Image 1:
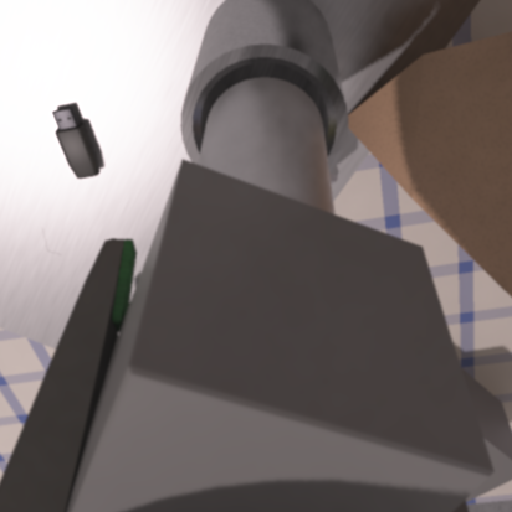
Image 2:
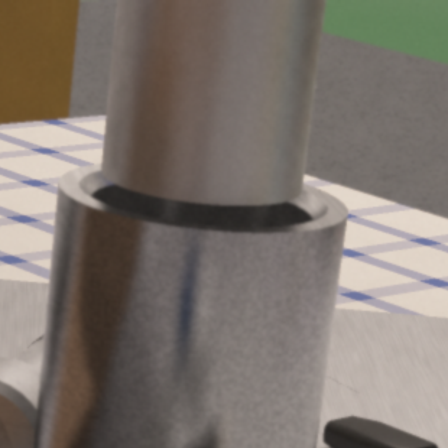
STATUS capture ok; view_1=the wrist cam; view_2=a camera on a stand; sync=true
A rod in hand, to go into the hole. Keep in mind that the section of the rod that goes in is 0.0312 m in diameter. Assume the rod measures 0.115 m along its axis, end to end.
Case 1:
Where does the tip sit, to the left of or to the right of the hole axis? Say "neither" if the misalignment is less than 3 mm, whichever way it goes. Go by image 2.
neither
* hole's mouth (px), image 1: (264, 129)
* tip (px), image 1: (264, 135)
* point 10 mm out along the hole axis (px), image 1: (263, 145)
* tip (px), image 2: (201, 180)
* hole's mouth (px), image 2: (203, 195)
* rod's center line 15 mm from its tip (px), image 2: (212, 83)
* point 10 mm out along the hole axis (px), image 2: (210, 131)
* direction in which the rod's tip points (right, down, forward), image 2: [-0.09, 0.93, 0.35]
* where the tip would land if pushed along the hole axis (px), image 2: (199, 194)
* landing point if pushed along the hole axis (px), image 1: (264, 131)
